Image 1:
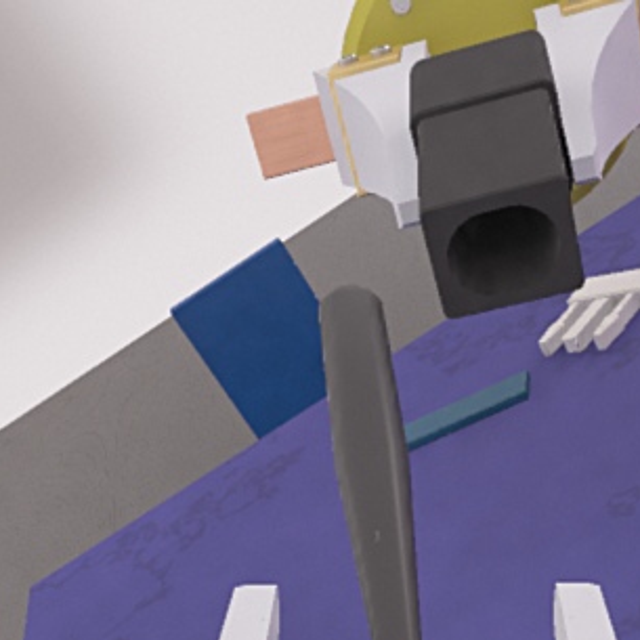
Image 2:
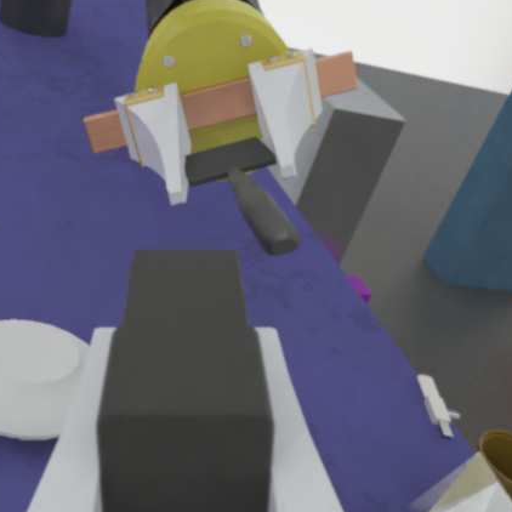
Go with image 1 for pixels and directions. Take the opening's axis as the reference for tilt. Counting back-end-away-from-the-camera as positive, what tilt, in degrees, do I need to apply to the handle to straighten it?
-4.0 degrees

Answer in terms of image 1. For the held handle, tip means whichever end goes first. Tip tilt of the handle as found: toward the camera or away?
As found, the tip is tilted 4.0° toward the camera.

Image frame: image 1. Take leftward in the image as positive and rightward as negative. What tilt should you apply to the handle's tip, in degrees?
-6.1°

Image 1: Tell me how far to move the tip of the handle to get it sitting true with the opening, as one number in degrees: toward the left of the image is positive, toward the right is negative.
-6.1°

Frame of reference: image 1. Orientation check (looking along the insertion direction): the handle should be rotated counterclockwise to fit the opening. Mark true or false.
True

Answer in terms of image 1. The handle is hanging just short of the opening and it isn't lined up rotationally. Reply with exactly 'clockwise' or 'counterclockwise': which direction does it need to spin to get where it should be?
counterclockwise

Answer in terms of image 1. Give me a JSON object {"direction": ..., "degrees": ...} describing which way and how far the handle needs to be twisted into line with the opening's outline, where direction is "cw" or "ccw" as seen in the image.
{"direction": "ccw", "degrees": 13.7}

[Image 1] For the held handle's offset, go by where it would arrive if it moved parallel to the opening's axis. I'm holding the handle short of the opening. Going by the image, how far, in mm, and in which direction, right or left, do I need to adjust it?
23.5 mm, right
